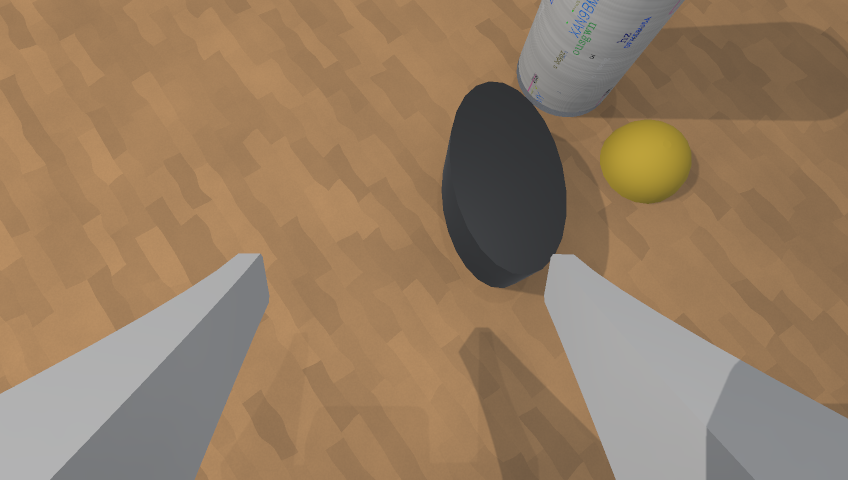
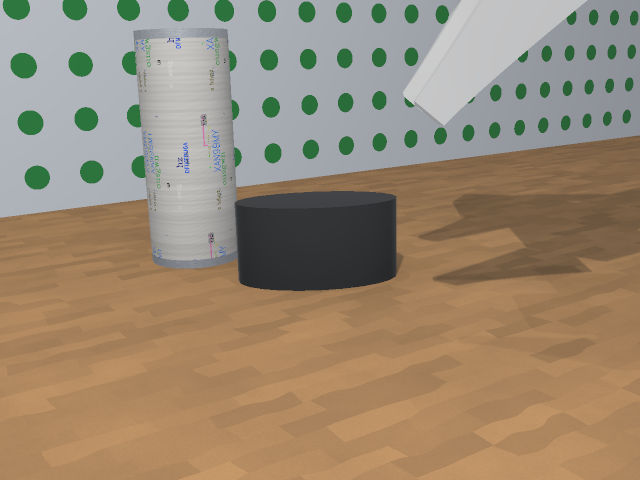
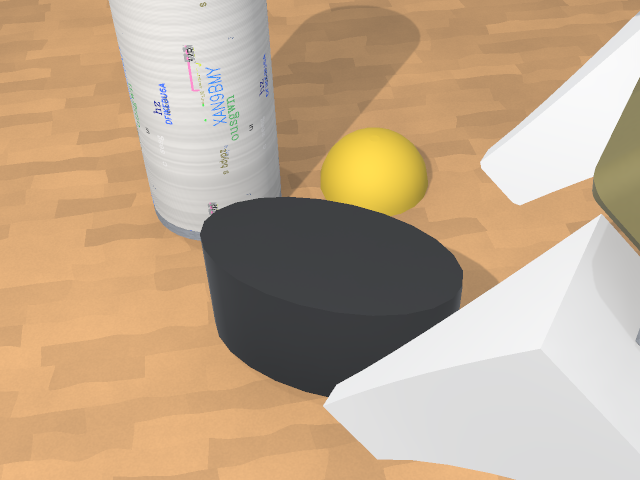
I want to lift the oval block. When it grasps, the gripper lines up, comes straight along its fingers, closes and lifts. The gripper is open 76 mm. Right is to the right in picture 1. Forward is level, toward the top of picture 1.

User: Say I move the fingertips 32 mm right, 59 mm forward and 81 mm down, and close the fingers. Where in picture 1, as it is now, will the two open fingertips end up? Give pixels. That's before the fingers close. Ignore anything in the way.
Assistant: (397, 182) and (550, 183)

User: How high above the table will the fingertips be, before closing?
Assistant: 11 mm

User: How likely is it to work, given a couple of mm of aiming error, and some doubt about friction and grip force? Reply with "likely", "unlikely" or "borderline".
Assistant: likely

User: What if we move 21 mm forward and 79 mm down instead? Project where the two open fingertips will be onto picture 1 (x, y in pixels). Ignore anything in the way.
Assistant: (326, 256) and (489, 256)

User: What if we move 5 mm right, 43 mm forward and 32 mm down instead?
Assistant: (319, 172) and (525, 174)

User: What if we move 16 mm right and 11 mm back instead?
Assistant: (323, 319) and (608, 318)

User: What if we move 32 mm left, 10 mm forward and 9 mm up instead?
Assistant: (127, 231) and (432, 232)
